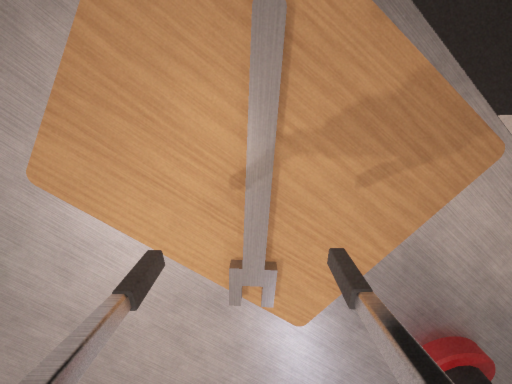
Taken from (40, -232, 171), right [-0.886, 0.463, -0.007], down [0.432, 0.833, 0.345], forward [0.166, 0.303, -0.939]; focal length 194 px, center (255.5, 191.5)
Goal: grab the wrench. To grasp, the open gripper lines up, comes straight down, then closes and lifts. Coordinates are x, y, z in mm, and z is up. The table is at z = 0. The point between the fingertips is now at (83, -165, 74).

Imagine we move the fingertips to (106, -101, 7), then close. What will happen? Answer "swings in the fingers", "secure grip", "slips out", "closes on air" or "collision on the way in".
swings in the fingers

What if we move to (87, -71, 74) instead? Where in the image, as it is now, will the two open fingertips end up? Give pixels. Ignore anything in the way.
(234, 349) and (366, 349)

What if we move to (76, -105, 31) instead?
(232, 272) and (342, 271)
